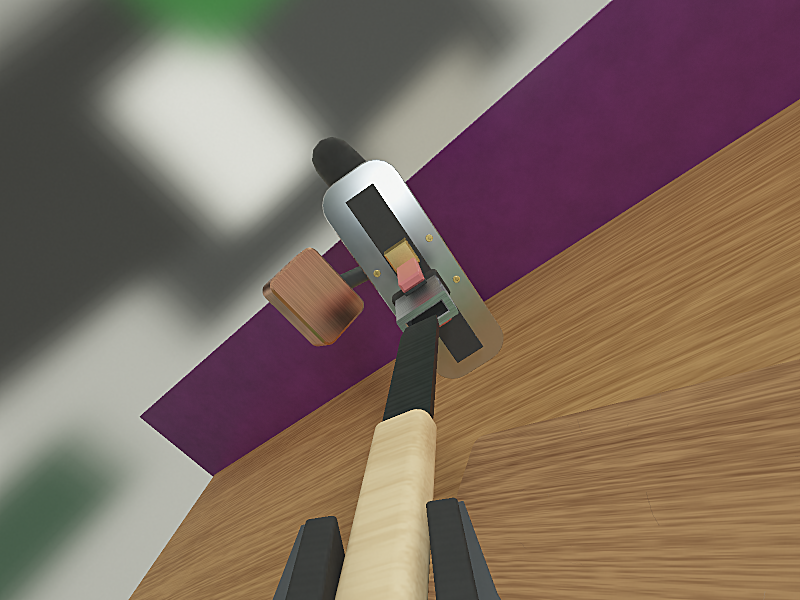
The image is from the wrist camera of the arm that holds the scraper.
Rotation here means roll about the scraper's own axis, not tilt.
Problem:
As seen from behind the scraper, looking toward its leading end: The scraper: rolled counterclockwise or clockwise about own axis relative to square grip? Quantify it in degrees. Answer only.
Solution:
21 degrees counterclockwise
